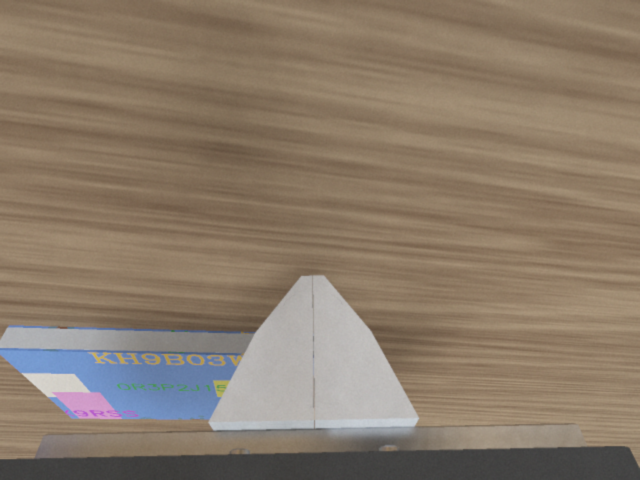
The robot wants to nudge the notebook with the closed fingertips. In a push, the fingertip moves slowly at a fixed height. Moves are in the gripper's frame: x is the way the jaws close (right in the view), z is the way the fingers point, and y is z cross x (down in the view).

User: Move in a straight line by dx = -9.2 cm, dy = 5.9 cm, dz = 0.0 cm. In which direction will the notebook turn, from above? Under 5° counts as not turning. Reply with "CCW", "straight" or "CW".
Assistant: CCW
